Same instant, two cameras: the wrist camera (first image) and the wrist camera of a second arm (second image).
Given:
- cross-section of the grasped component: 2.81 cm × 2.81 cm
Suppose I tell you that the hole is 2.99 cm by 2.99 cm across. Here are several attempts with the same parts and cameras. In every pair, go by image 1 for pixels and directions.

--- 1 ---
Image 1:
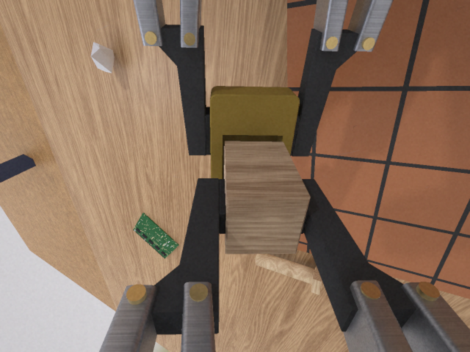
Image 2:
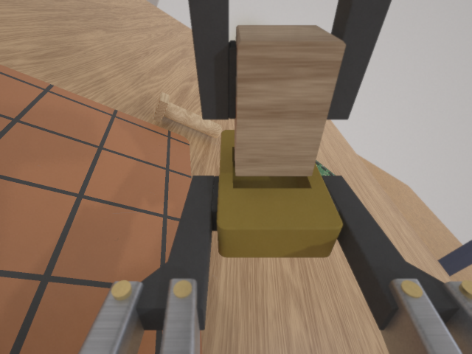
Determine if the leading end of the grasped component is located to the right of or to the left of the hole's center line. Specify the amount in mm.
0.0 mm
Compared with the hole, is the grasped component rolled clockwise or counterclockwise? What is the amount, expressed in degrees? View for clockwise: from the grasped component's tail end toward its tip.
0°
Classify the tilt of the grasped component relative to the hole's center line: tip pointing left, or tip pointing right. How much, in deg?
0°
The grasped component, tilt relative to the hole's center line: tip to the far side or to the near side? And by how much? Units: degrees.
0°
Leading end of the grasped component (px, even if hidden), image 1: [251, 166]
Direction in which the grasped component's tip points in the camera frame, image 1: [-0.03, -0.55, 0.84]

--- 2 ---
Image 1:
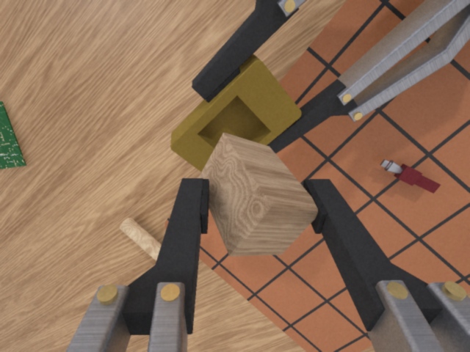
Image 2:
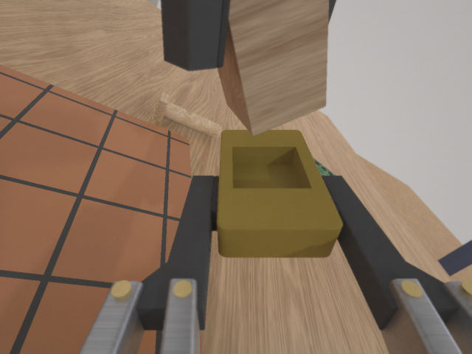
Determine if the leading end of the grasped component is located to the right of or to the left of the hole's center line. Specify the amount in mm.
Left, 5.9 mm
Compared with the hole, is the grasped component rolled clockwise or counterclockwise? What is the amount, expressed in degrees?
Counterclockwise, 19°
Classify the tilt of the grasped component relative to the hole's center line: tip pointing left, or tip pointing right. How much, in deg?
Left, 10°
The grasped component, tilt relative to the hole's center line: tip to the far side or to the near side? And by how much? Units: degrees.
Near side, 10°
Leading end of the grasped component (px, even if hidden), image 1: [233, 162]
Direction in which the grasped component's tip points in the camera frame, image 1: [-0.36, -0.65, 0.67]
